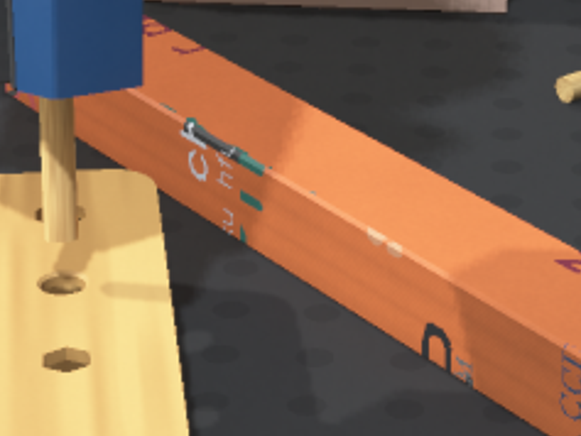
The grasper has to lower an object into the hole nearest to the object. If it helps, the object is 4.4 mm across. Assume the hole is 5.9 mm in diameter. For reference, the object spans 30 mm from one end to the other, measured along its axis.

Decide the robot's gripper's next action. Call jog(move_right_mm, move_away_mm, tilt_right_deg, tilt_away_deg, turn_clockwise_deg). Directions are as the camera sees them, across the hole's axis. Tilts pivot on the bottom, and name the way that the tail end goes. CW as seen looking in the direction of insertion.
jog(0.0, -0.6, -1, -13, 0)
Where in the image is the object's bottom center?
(61, 238)
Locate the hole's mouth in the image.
(63, 282)
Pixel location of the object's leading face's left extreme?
(44, 239)
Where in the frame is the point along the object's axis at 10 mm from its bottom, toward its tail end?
(58, 163)
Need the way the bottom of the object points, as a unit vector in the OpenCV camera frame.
[0.01, 0.98, 0.19]
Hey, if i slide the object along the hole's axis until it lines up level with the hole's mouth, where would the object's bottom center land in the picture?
(63, 280)
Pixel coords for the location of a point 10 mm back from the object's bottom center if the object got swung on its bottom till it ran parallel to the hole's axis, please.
(58, 169)
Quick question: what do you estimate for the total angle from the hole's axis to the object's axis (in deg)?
13.2
